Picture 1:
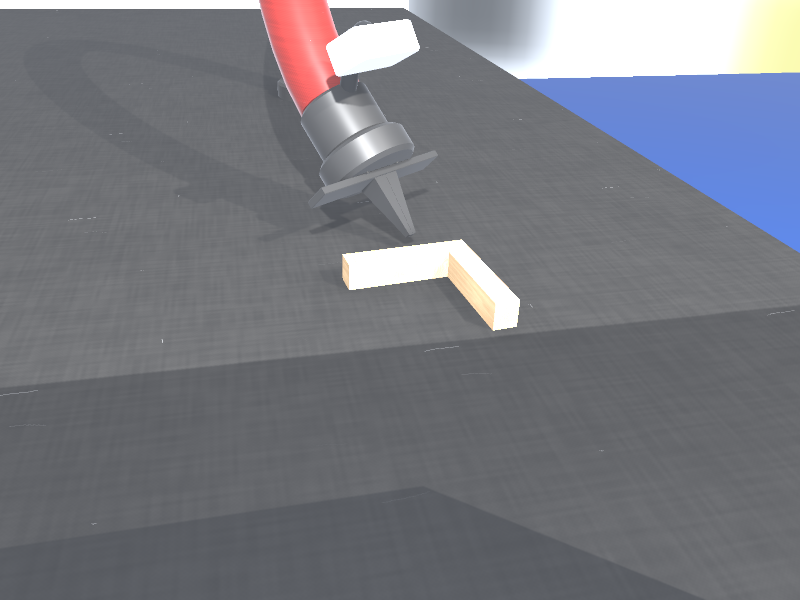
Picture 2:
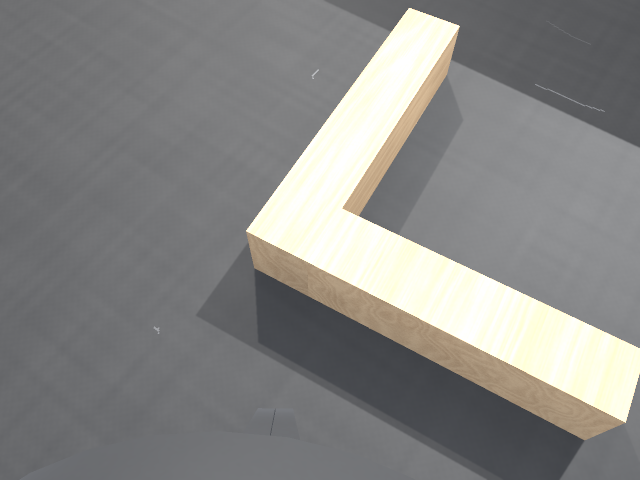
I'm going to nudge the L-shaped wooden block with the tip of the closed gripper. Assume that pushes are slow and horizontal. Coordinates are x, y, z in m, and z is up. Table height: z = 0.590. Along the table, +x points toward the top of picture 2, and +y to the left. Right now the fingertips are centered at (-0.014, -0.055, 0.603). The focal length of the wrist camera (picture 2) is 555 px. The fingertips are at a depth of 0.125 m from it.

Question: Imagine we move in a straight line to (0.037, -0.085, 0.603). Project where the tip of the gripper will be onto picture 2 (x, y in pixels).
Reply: (392, 223)

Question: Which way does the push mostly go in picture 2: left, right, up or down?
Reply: up

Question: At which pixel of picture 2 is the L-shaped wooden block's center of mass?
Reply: (401, 211)

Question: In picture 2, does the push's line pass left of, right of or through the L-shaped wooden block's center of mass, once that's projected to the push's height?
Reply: Through it

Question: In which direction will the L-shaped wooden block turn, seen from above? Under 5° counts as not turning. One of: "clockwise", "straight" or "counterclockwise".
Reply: straight

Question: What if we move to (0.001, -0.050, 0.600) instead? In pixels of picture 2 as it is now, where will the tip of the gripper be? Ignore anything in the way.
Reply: (255, 356)

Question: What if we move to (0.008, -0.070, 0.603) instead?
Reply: (337, 322)

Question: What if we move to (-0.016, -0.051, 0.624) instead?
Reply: (245, 401)
